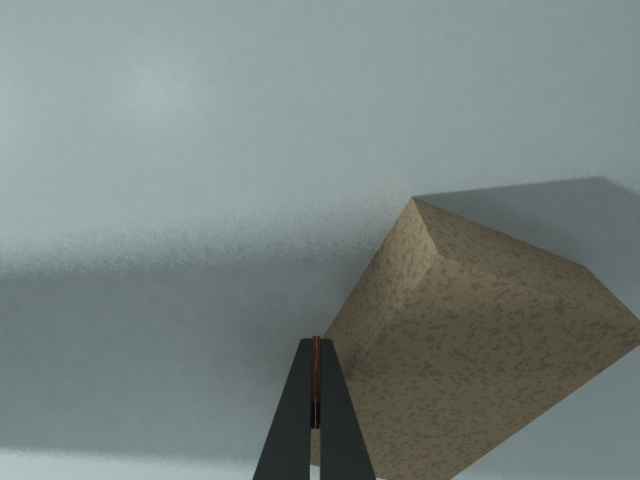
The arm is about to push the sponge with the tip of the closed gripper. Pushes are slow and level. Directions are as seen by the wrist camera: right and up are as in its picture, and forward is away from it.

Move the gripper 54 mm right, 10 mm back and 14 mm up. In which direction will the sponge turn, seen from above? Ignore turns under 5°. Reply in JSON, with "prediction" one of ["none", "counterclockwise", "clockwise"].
{"prediction": "clockwise"}
